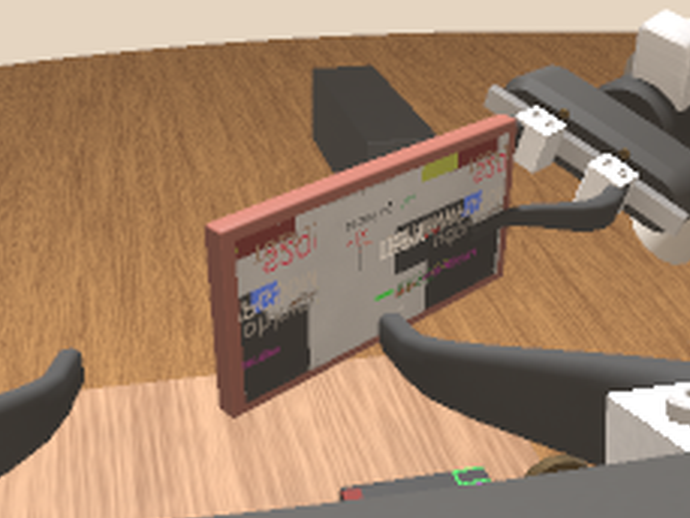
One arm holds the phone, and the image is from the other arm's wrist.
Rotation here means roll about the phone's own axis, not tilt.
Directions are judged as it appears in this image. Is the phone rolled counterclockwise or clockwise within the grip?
counterclockwise

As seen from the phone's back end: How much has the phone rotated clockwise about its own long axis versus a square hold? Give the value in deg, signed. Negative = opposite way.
15.6

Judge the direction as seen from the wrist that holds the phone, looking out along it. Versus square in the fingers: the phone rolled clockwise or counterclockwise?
clockwise
